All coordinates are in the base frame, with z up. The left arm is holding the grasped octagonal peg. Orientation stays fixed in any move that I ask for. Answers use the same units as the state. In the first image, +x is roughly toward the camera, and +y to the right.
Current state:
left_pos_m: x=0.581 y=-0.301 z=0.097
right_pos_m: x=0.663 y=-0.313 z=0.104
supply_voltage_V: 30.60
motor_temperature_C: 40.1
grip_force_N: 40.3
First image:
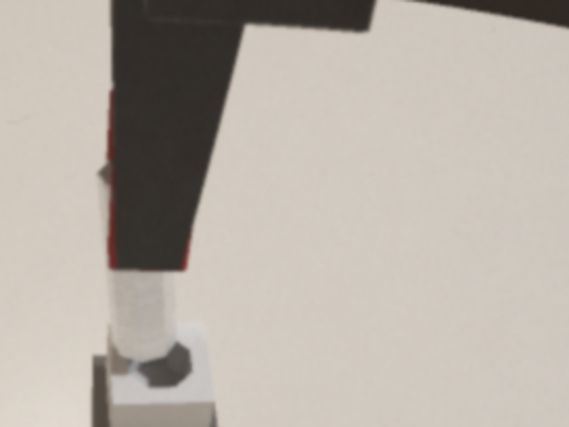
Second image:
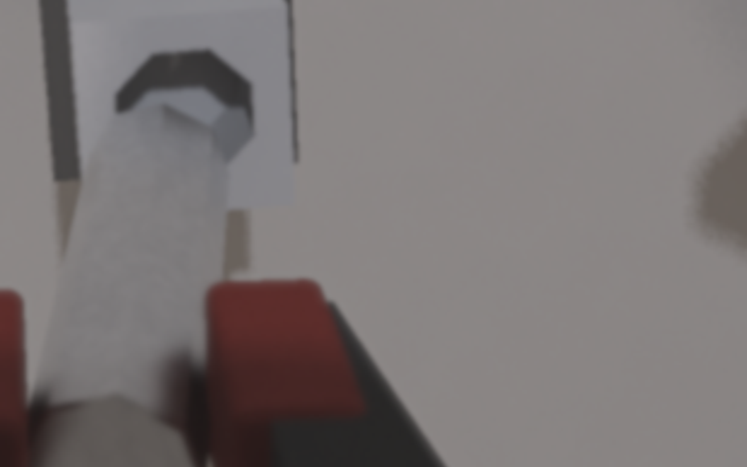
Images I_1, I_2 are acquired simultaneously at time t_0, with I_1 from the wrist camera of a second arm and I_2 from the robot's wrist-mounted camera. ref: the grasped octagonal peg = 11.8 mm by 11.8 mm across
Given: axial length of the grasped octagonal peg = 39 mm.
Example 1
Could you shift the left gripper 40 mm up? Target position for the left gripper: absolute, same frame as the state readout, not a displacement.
x=0.581 y=-0.301 z=0.137
